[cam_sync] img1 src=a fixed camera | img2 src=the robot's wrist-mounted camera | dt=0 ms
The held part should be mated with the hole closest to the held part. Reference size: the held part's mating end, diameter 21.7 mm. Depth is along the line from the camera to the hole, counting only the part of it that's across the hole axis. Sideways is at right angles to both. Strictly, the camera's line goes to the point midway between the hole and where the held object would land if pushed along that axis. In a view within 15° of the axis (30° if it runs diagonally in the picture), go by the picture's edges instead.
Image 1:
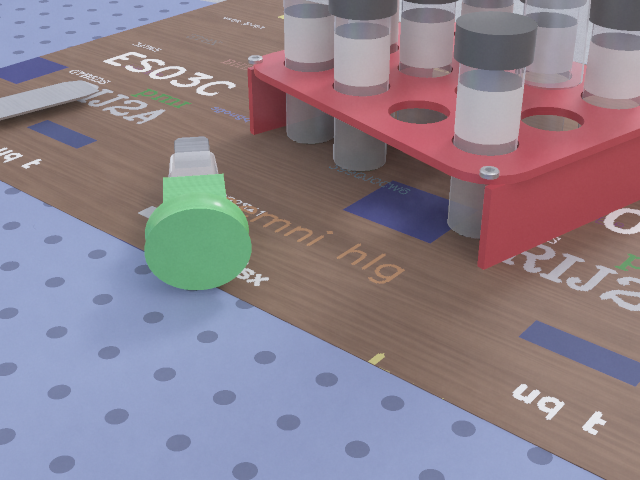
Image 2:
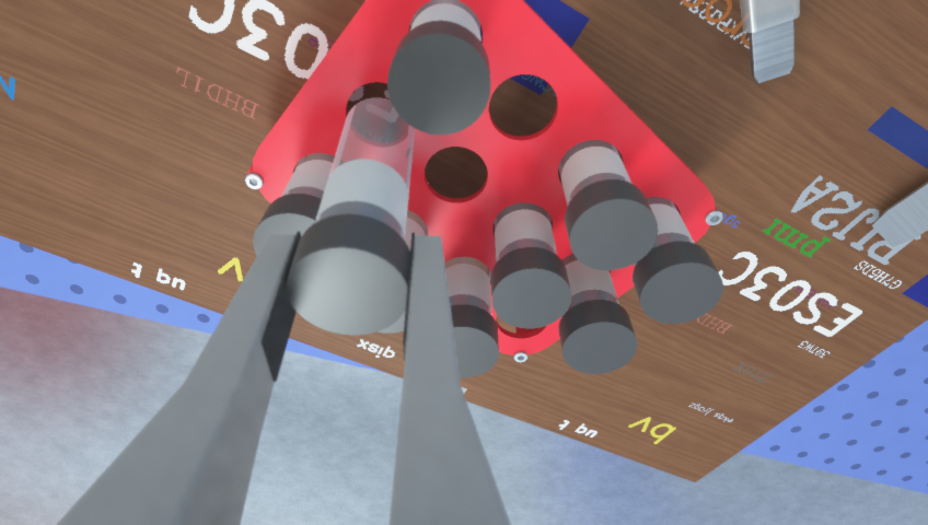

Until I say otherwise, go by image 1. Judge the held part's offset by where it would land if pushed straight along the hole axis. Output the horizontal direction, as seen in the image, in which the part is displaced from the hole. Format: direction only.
left
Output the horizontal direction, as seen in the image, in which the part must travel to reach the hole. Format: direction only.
right
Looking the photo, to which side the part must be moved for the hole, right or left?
Right
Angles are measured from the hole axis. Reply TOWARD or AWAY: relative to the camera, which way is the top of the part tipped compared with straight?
AWAY
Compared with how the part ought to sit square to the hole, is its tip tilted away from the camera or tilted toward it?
Toward it
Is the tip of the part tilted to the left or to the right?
The tip is tilted to the right.
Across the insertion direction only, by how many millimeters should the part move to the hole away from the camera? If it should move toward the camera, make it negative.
+2.1 mm
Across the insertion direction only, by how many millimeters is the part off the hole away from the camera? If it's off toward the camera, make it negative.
-2.1 mm
